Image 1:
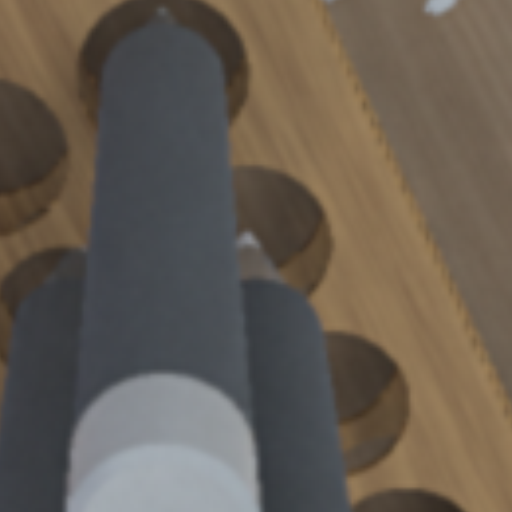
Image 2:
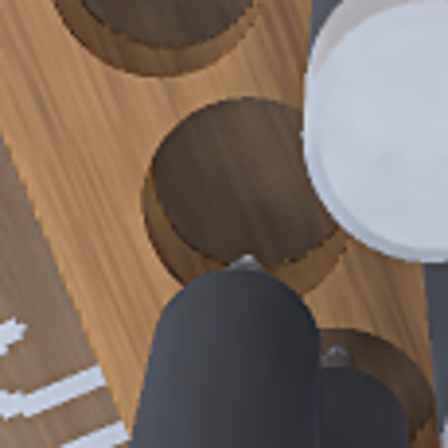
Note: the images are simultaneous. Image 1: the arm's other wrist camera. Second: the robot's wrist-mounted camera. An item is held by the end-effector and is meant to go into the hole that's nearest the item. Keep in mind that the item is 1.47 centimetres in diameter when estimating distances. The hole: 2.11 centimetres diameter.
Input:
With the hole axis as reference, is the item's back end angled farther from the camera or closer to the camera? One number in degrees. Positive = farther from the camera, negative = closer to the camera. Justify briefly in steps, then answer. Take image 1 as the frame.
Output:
If it were straight, the item would be seen about 21° from end-on
It's seen about 21° from end-on
Its back end leans 21 - 21 = 0°
Final answer: 0
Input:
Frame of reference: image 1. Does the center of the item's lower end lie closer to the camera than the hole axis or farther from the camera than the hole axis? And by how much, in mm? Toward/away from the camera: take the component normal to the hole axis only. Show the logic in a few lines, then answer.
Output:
Image 1: leading end at [246, 238], hole at [247, 245]
Image 2: leading end at [248, 262], hole at [249, 205]
Let g be the gap along the axis, d the offset away from image 1's camera, and s the offset to the right in image 1
s ≈ 0.0 mm
In image 1 it looks -0.8 mm out along the axis: 0.35 g + 0.94 d = -0.8
In image 2 it looks 5.4 mm out along the axis: 0.22 g - 0.96 d + 0.15 s = 5.4
Solving: g = 7.9 mm, d = -3.8 mm
Final answer: closer, 3.8 mm
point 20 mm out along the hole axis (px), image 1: [252, 305]
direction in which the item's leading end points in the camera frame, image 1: [0.06, -0.38, 0.92]
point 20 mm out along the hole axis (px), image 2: [243, 254]
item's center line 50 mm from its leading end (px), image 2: [229, 413]
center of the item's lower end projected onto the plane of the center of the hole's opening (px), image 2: [250, 243]
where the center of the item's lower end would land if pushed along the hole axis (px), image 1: [244, 216]
